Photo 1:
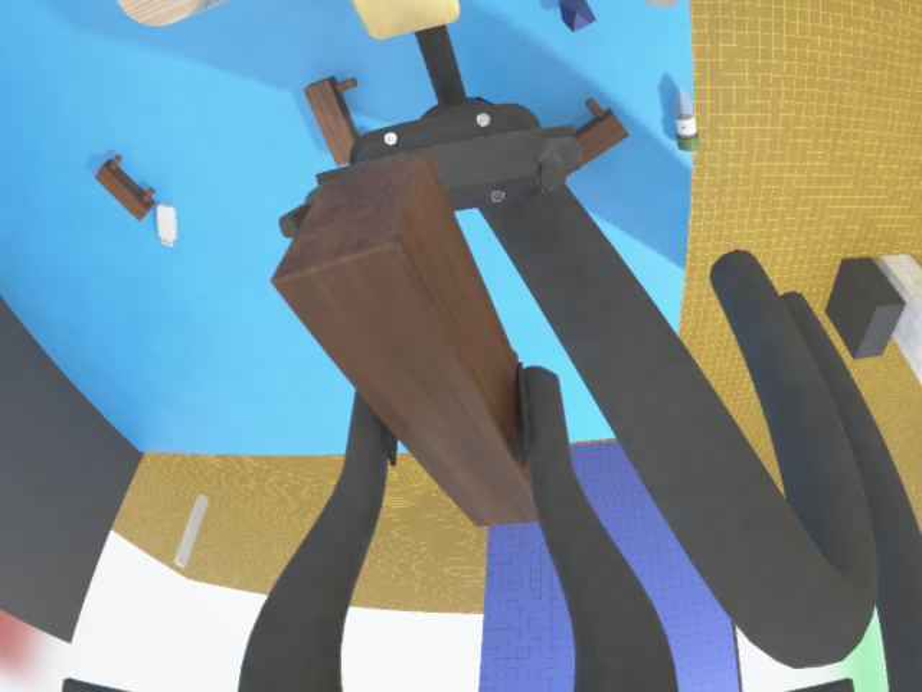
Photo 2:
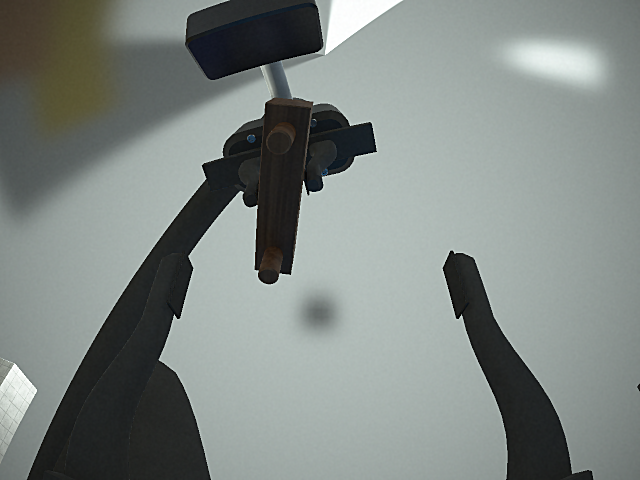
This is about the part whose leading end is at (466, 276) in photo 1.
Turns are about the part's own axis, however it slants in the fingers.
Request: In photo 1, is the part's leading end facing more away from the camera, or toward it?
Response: away
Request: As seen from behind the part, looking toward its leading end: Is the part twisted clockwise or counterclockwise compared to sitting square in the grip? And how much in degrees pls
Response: counterclockwise, 20°
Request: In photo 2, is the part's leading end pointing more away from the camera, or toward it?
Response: toward
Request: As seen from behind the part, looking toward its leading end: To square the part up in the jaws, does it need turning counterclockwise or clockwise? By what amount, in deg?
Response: clockwise, 20°
